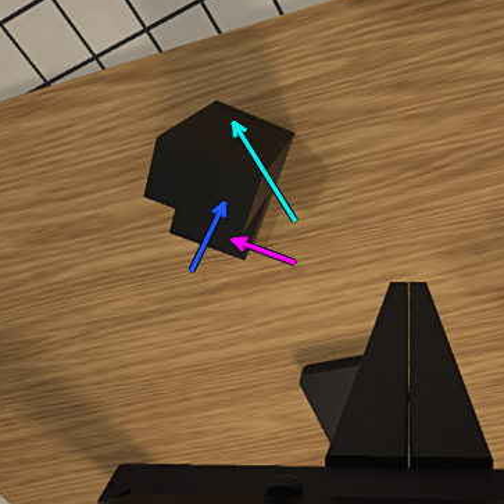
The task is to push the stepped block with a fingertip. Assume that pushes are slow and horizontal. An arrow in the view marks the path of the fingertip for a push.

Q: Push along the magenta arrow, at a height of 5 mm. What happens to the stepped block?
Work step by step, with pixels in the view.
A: The push goes from (293, 262) to (233, 240).
In the view, it goes mostly left.
The center of mass is at (226, 177). Projected to the push's height, it's at (239, 164).
The push's line passes below the center of mass.
Pushing left, below the center of mass, turns it clockwise.
Answer: It slides, and turns clockwise by about 20° (seen from above).
